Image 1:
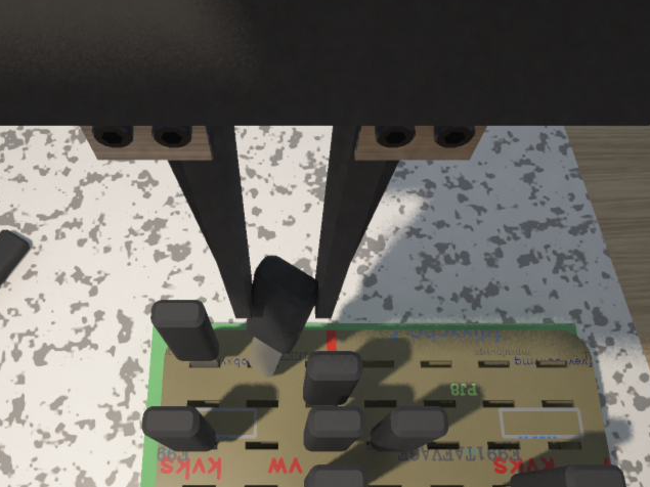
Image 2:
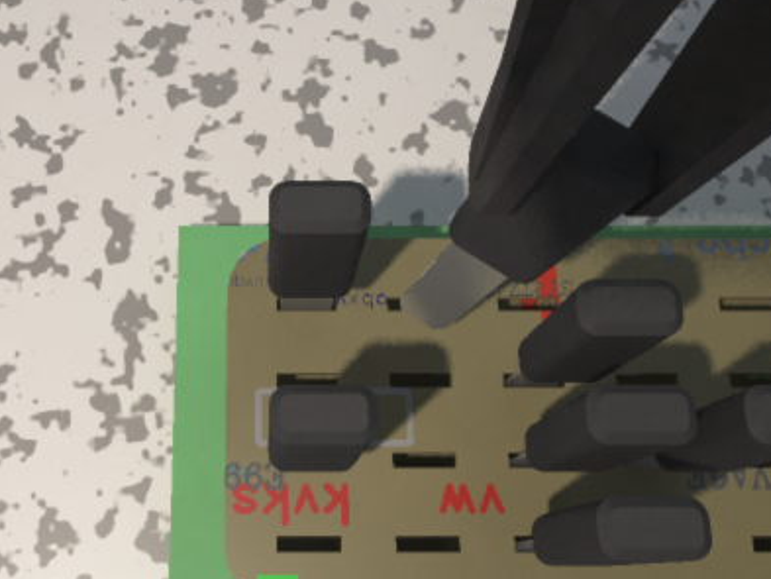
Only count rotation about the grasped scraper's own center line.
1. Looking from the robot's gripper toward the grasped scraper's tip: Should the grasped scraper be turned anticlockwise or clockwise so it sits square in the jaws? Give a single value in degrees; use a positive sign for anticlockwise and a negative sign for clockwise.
31.7
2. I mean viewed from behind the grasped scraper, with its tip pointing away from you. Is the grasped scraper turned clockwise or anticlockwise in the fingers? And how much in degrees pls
31.7° clockwise
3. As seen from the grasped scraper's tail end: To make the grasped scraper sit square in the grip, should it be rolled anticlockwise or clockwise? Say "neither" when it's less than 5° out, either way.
Anticlockwise
